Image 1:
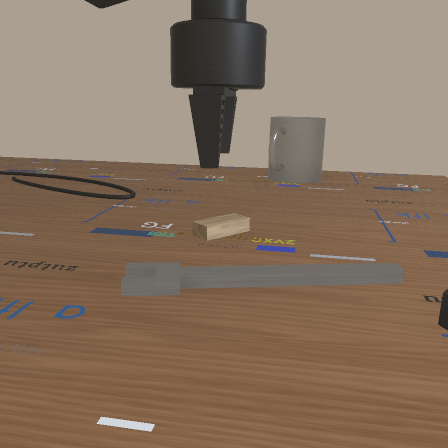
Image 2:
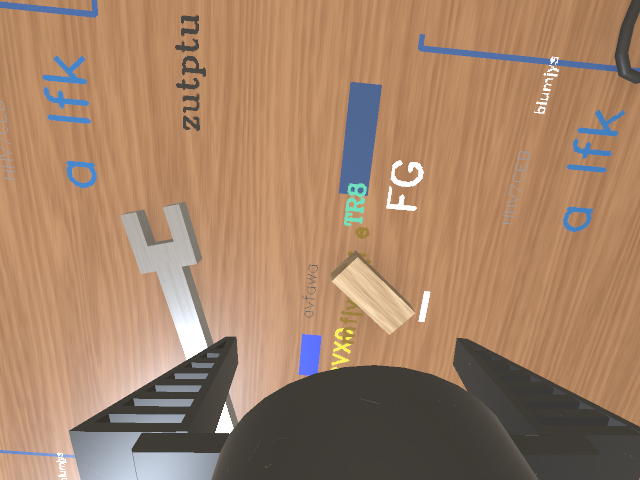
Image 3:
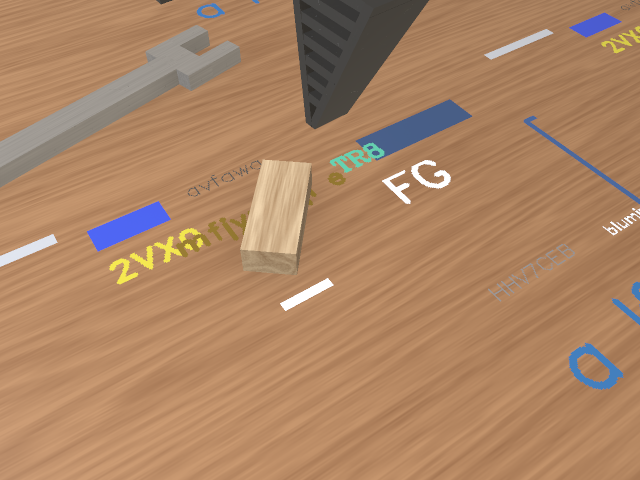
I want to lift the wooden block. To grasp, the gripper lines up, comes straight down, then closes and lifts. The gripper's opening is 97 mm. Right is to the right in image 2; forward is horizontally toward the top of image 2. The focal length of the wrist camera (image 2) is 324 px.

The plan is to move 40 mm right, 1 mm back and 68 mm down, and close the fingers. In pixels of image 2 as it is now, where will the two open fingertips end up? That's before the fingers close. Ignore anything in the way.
[325, 288] and [474, 289]

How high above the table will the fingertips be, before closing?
6 mm

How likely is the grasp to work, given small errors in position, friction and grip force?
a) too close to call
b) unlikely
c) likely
c

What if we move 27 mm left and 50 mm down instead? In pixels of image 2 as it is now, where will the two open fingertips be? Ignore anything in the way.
[212, 299] and [376, 301]
